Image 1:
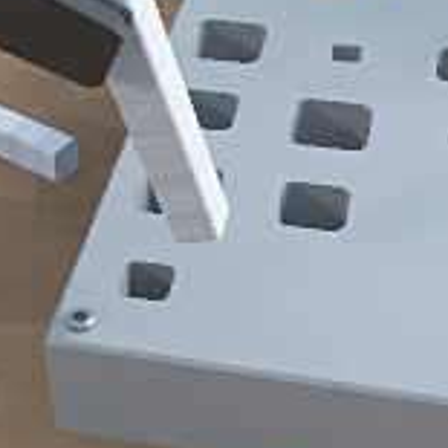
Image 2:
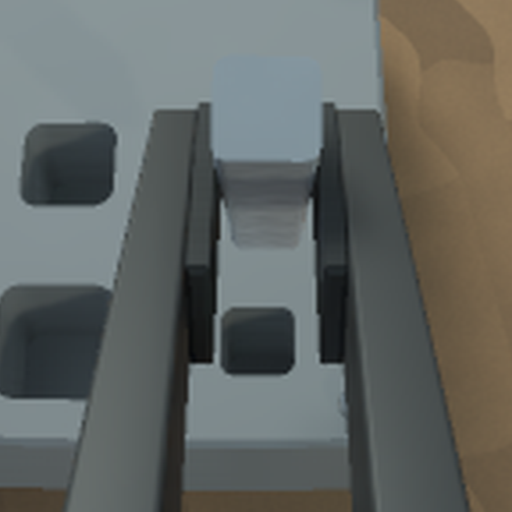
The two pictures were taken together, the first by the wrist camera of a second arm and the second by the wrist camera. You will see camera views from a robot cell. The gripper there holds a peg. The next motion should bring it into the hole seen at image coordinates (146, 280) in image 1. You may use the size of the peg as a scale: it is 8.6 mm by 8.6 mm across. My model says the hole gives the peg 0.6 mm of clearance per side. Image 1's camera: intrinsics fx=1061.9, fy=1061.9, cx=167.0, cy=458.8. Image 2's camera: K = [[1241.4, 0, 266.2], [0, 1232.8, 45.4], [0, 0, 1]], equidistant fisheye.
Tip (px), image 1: [201, 224]
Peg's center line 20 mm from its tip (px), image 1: [163, 127]
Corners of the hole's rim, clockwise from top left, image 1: [127, 259], [178, 266], [166, 302], [114, 295]
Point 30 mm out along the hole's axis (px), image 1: [140, 144]
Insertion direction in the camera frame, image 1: [0.02, 0.61, 0.79]
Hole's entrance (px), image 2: [257, 340]
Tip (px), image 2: [266, 214]
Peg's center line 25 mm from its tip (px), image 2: [266, 179]
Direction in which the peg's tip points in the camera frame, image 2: [0.00, 0.28, 0.96]
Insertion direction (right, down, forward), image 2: [0.04, 0.56, 0.83]
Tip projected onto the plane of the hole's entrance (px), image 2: [270, 267]
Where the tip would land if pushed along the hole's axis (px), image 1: [201, 295]

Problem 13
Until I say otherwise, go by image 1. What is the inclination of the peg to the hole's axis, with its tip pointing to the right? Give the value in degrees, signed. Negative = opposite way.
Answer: +18

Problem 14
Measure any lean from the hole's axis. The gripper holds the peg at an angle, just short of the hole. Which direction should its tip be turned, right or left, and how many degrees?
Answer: Left, 18 degrees

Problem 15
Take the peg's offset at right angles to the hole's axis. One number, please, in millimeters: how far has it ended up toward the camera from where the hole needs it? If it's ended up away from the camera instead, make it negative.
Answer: +4.2 mm

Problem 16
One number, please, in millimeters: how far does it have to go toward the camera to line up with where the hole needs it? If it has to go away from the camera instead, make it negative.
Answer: -4.2 mm

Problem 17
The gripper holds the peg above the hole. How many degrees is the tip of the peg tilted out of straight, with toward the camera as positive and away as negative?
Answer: +2°

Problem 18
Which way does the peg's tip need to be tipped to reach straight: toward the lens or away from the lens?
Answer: Away from the lens, by 2°.

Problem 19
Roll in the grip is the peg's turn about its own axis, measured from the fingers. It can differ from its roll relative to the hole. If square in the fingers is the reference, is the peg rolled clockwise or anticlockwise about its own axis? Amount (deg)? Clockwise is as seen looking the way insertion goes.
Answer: 0°

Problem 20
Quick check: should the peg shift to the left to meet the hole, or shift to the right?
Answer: It should shift to the left.
